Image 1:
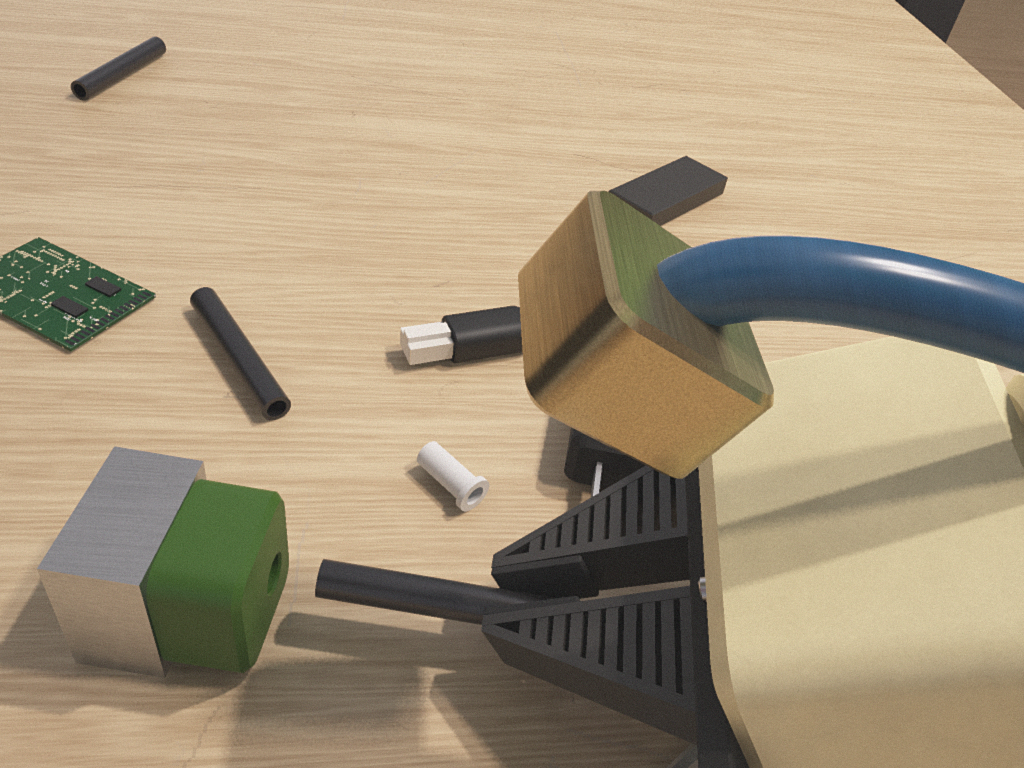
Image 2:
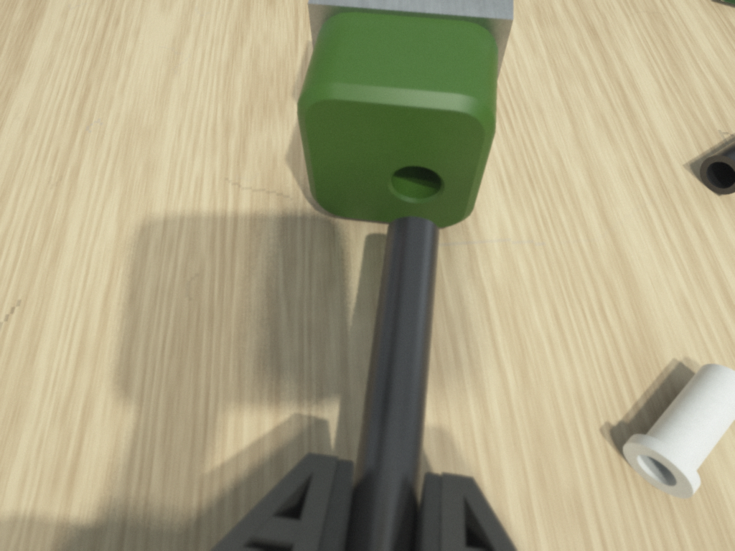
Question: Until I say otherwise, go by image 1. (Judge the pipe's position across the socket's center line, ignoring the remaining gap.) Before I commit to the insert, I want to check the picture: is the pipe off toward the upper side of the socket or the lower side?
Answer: It's off toward the upper side in the picture.
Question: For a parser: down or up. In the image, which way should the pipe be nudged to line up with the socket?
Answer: down
